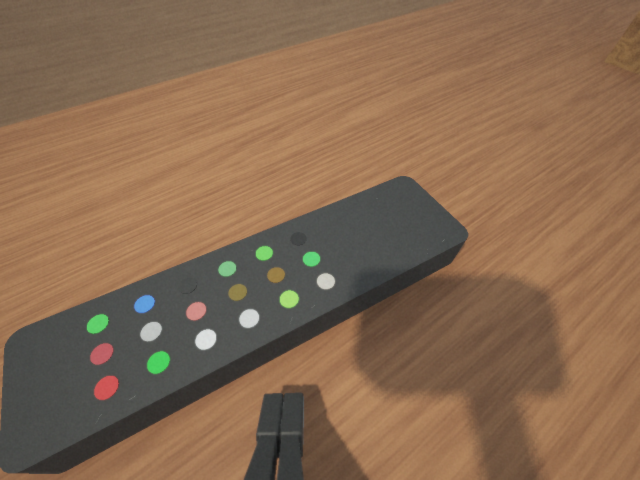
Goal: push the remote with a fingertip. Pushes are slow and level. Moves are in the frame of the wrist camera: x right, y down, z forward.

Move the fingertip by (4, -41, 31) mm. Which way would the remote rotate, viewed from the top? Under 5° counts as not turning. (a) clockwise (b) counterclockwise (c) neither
b

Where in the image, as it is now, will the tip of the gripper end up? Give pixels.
(302, 271)

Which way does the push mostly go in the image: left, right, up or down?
up
